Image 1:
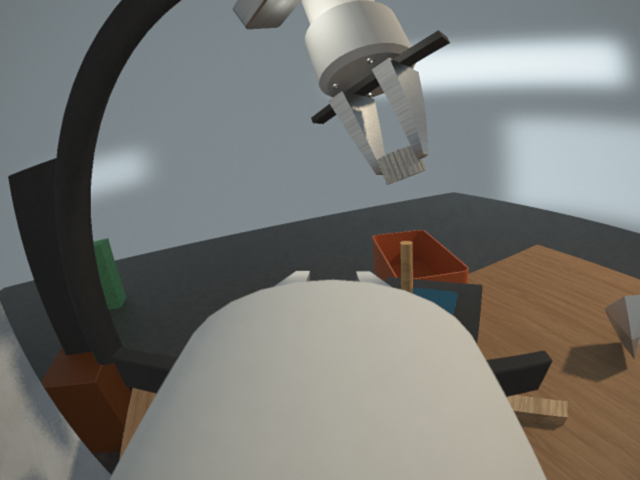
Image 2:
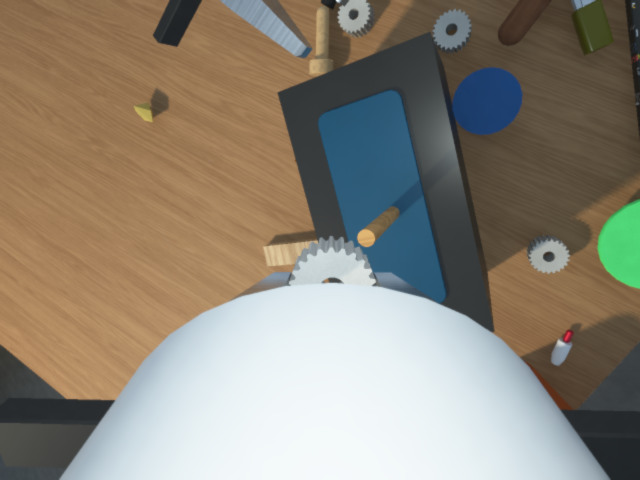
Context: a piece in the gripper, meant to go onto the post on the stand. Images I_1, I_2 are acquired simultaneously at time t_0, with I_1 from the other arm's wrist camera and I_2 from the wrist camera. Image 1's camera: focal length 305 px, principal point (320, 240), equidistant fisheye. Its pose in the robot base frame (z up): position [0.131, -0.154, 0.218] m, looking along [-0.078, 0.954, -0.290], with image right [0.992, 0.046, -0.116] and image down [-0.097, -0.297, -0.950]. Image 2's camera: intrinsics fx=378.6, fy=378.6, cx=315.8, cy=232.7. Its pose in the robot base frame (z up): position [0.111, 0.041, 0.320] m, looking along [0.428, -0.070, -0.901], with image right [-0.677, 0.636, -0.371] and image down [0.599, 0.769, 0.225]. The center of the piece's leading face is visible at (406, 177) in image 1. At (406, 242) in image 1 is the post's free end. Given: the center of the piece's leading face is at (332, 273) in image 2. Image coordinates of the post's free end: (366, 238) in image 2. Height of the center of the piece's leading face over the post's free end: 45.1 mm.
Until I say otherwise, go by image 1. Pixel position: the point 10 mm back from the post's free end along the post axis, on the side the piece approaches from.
(405, 228)
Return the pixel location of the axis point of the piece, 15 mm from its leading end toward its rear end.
(398, 156)
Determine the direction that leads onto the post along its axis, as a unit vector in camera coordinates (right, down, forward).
[0.12, 0.95, 0.29]
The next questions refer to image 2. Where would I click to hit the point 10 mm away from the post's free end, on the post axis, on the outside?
(360, 243)
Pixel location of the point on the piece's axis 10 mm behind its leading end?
(332, 282)
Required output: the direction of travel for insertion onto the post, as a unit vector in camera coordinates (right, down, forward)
[0.37, -0.22, 0.90]
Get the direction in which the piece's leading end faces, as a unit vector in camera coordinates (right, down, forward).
[0.04, -0.20, 0.98]
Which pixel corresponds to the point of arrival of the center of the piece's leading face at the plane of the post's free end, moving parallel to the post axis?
(363, 243)
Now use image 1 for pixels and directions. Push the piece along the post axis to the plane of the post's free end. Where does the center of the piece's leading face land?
(409, 241)
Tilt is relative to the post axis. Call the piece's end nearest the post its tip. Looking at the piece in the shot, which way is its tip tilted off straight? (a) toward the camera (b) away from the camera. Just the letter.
a
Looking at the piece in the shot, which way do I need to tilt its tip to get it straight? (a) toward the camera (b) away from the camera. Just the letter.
b
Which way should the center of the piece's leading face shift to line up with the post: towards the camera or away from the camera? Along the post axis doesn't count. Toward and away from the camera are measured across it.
Towards
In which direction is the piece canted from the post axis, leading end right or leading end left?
Right
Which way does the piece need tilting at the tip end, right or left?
Left
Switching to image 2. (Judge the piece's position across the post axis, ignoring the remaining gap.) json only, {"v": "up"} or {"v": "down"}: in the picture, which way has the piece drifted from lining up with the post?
{"v": "down"}
